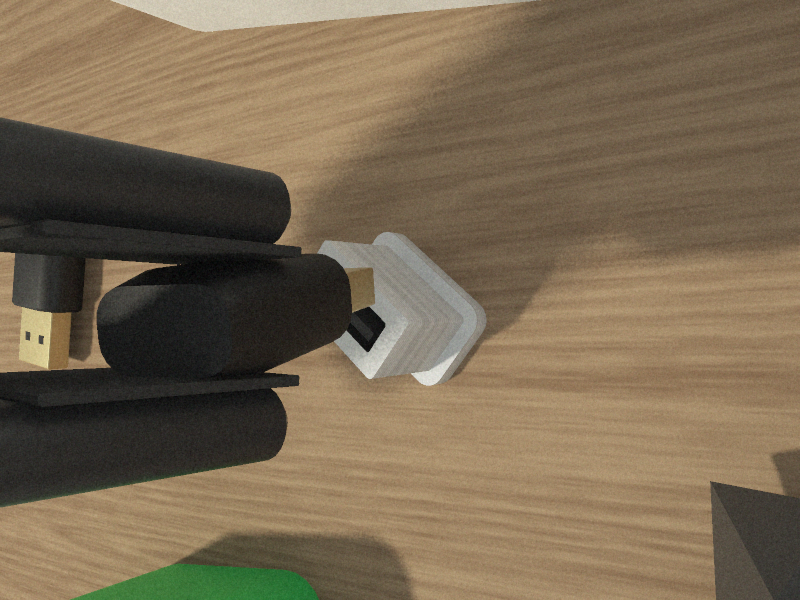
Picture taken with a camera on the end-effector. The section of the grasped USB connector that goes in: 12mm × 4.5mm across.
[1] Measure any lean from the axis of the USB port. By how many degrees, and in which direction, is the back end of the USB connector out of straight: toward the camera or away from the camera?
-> 17°, toward the camera

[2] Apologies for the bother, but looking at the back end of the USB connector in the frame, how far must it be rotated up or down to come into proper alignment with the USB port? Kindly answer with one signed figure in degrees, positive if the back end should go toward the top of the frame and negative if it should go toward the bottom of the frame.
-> +7°

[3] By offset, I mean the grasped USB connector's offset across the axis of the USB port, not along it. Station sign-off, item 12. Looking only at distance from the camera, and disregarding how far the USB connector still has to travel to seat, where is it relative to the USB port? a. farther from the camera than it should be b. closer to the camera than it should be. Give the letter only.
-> b

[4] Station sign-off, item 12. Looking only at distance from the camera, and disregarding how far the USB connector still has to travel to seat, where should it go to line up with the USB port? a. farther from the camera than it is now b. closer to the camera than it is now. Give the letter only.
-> a

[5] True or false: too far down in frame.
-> False

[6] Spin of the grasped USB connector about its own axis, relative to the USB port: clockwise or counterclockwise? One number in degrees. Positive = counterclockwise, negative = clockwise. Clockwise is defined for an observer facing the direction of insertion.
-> 39

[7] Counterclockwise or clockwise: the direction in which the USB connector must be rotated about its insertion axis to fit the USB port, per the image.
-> clockwise
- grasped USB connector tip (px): [328, 287]
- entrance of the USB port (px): [347, 308]
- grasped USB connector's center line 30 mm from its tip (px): [184, 325]
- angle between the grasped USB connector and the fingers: 23 degrees
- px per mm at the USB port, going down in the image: 7.8
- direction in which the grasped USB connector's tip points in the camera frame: [0.32, -0.12, 0.94]
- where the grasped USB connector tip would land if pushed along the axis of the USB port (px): [355, 287]
